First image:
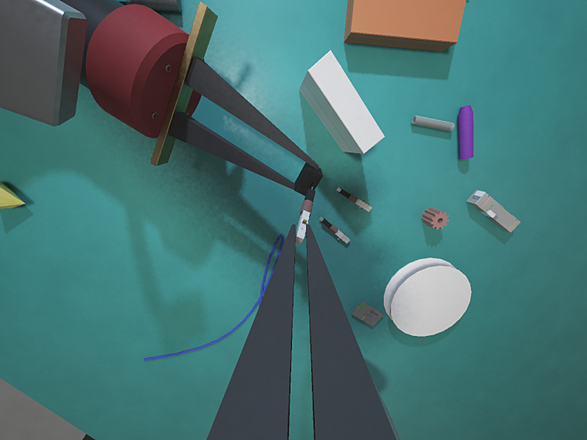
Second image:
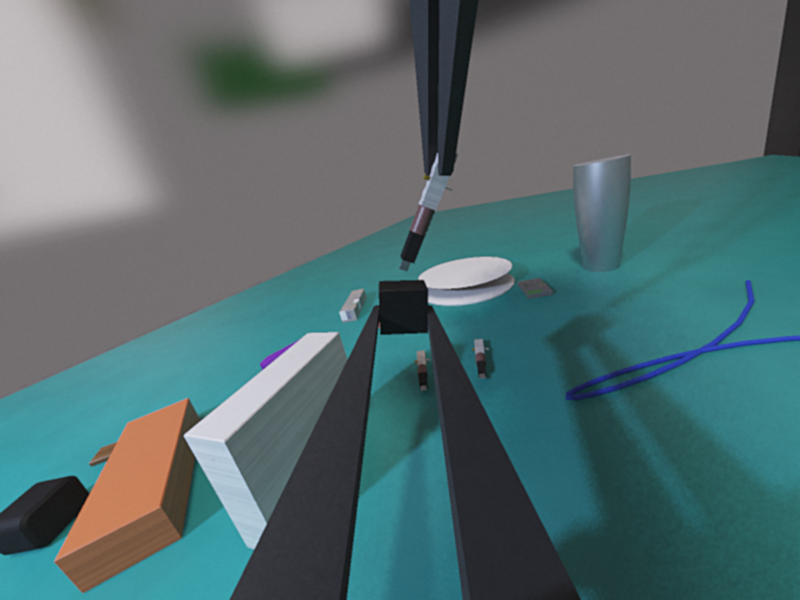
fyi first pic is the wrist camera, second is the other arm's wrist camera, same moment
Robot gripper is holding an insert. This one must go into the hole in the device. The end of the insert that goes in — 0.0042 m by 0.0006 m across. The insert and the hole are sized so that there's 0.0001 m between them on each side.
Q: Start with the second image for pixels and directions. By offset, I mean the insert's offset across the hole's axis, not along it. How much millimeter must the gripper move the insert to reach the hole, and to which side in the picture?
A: 0.8 mm to the left

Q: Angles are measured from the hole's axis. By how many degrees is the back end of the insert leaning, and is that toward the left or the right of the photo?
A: 21°, toward the right.
